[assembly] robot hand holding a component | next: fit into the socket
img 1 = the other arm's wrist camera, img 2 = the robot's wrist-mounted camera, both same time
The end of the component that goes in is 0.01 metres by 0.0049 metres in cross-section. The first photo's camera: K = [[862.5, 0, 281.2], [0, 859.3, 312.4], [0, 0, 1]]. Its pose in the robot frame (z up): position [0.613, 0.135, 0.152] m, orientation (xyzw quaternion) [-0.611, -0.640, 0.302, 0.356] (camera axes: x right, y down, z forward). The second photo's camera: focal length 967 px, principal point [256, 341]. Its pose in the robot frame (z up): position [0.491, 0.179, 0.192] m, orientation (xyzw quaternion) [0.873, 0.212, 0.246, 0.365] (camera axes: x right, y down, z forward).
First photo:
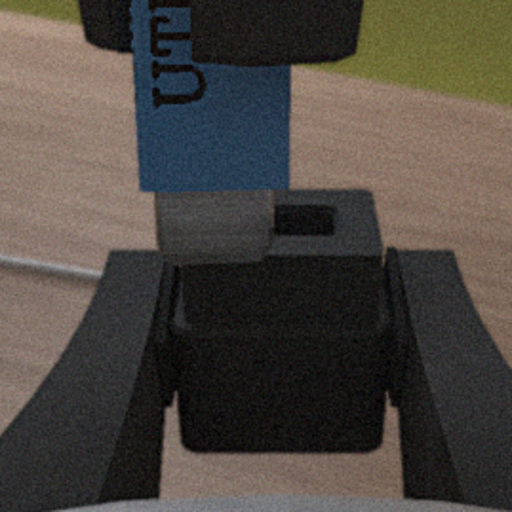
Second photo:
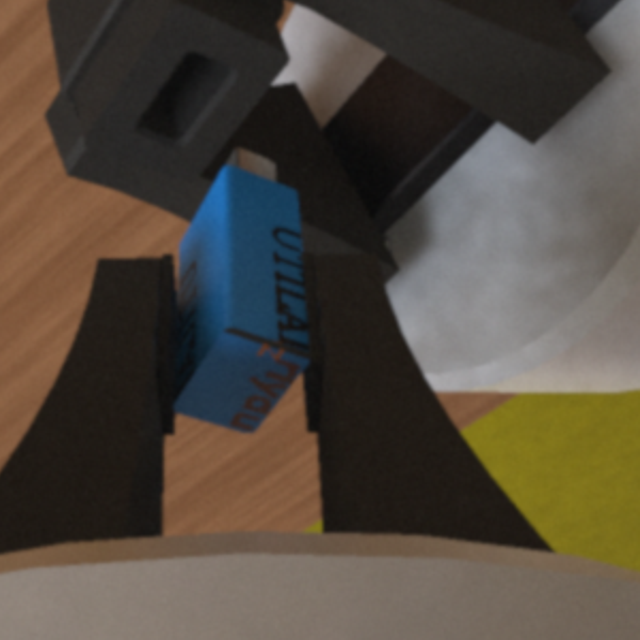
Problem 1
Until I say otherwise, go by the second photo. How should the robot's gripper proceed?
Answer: Tilt the component's back end 9.4 degrees to the right and 10.3 degrees away from the viewer, pivoting on its tip. Twist it 8.3 degrees clockwise, as seen from its back end. Shift the component 3 mm to the left and 11 mm toward the viewer. Then push it straight in.
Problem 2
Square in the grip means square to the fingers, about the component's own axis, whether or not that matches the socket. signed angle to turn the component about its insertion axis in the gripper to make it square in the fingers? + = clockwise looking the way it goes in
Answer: -26.5°
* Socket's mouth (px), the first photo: [281, 219]
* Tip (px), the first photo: [214, 257]
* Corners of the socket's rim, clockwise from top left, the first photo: [230, 207], [333, 207], [335, 232], [227, 232]
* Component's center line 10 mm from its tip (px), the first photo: [211, 142]
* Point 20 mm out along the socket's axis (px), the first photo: [281, 12]
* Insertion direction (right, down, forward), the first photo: [0.00, 0.83, 0.56]
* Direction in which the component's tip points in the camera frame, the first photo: [-0.01, 0.94, 0.34]
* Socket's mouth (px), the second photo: [185, 101]
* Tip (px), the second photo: [236, 181]
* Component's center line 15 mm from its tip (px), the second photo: [238, 273]
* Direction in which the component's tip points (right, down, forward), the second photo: [-0.03, -0.72, 0.70]
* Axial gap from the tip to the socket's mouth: 2 mm
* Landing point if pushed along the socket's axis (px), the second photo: [233, 171]
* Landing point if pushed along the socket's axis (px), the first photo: [214, 273]
